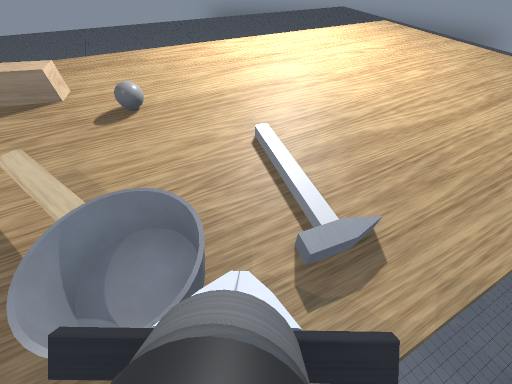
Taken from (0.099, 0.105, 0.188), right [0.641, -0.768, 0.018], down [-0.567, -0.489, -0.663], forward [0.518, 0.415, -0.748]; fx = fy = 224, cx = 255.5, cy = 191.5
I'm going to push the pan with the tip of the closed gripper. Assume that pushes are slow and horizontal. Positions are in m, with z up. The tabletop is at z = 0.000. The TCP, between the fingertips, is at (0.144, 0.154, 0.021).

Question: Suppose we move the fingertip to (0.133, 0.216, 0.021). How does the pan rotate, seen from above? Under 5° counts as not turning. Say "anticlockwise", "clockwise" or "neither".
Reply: anticlockwise

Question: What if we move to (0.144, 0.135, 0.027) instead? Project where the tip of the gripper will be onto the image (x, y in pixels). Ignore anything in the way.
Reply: (259, 288)

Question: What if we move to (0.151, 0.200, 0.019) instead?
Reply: (206, 233)

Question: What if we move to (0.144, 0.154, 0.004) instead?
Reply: (240, 282)

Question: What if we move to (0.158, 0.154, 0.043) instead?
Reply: (251, 247)

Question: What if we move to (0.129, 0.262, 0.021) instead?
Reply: (142, 210)
